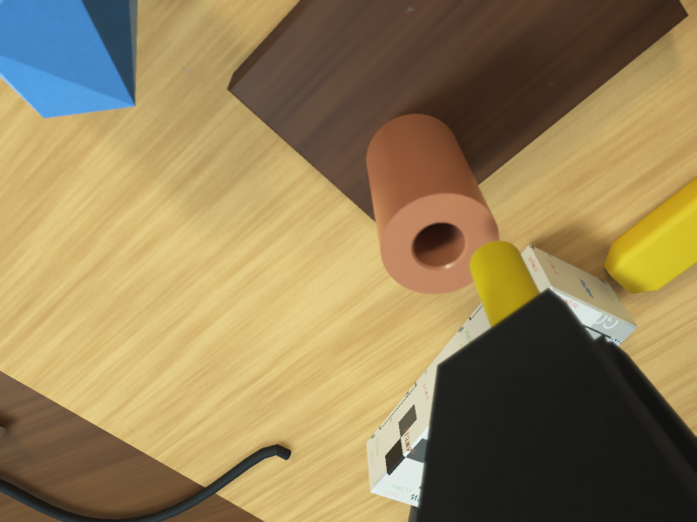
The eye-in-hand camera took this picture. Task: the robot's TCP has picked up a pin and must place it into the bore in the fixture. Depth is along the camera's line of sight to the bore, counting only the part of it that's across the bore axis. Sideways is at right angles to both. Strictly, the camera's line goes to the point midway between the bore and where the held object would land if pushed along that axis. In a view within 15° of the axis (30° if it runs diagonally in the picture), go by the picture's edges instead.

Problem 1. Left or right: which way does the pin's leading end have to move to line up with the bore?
left
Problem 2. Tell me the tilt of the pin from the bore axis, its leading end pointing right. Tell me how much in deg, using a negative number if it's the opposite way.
0
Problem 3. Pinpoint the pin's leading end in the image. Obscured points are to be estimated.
(495, 262)
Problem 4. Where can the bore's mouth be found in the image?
(439, 246)
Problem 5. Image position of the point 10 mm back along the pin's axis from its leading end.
(510, 298)
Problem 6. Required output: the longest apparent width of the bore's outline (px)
53
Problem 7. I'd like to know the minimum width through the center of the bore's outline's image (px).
43
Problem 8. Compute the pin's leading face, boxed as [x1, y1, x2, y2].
[469, 240, 520, 283]
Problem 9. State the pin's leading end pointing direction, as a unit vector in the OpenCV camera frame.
[-0.04, -0.55, 0.83]
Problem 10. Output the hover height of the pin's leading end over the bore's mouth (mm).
8
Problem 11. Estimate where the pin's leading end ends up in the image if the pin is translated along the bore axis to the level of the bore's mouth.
(484, 238)
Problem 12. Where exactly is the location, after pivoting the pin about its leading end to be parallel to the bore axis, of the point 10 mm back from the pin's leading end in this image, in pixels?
(510, 298)
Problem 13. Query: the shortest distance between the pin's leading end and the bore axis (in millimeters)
8
